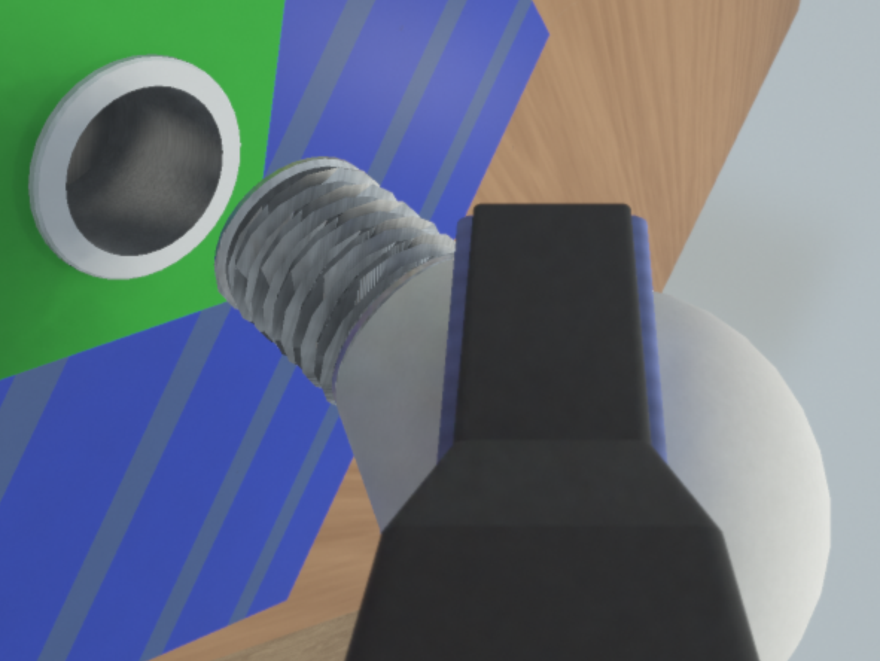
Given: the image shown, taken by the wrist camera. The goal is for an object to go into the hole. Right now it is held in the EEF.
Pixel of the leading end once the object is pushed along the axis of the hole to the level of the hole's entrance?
(143, 160)
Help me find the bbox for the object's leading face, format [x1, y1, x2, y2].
[216, 158, 364, 303]
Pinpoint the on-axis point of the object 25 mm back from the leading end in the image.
(415, 338)
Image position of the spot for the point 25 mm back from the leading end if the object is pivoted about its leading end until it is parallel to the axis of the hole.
(446, 305)
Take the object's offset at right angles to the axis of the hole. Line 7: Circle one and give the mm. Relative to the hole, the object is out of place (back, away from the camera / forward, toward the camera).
Forward, toward the camera, 2.6 mm
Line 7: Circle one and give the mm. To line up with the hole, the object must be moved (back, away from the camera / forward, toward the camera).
Back, away from the camera, 2.6 mm
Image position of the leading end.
(295, 233)
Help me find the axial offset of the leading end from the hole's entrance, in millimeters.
29.4
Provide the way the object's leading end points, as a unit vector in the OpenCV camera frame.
[-0.74, -0.57, 0.37]
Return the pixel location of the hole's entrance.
(152, 173)
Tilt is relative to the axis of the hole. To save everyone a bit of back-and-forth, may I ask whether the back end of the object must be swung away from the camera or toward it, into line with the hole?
Away
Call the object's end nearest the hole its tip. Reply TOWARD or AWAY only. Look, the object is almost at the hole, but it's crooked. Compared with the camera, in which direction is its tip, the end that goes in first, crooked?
AWAY
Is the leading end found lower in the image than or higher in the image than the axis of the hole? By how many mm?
1.2 mm higher
